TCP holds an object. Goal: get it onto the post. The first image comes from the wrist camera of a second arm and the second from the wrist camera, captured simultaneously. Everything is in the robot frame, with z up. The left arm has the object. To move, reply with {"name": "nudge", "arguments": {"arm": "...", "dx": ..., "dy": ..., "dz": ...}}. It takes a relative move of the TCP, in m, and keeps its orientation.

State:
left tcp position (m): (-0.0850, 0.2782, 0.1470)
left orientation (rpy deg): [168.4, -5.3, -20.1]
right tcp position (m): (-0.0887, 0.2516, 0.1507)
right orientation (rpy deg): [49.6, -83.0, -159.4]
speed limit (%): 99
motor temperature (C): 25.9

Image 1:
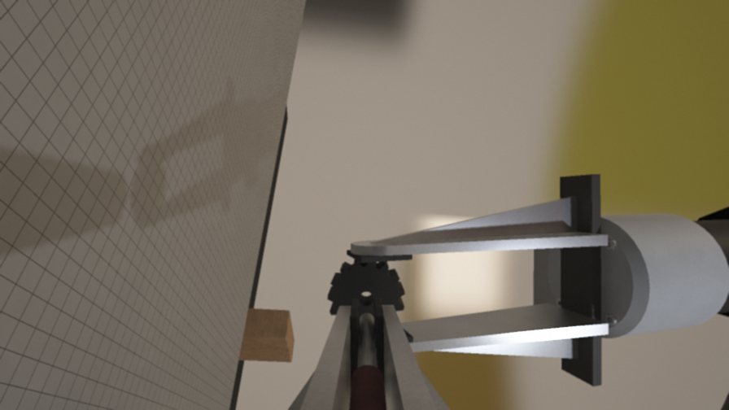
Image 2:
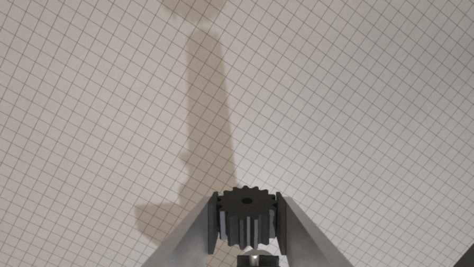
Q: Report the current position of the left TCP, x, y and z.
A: (-0.0850, 0.2782, 0.1470)
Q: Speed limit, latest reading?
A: 99%
